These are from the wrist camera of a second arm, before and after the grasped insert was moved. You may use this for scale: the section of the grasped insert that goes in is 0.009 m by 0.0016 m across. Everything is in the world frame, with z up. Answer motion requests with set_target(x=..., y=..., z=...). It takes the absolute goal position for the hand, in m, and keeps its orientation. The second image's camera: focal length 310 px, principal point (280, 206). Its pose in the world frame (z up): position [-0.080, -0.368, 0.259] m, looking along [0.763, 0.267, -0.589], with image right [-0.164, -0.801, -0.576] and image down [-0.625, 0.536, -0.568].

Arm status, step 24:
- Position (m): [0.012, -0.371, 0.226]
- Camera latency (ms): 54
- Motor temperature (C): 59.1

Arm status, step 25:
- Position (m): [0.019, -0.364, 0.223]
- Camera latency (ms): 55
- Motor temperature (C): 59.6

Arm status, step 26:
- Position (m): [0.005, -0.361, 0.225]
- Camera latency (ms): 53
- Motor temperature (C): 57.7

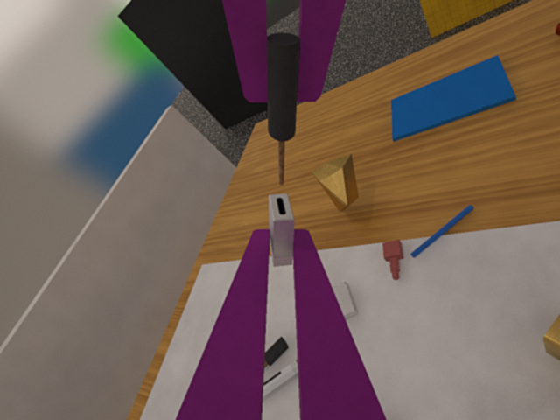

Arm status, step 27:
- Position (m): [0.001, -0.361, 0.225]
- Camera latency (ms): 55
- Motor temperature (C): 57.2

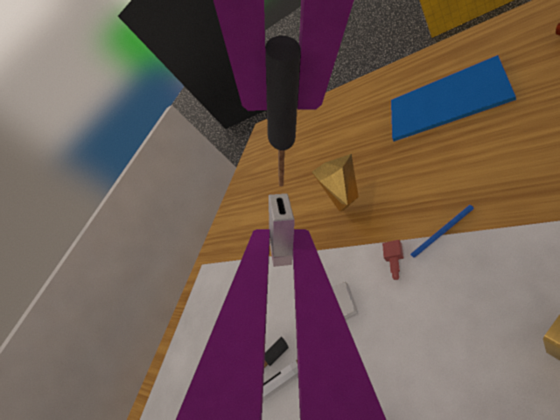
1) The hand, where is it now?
[0.001, -0.361, 0.225]
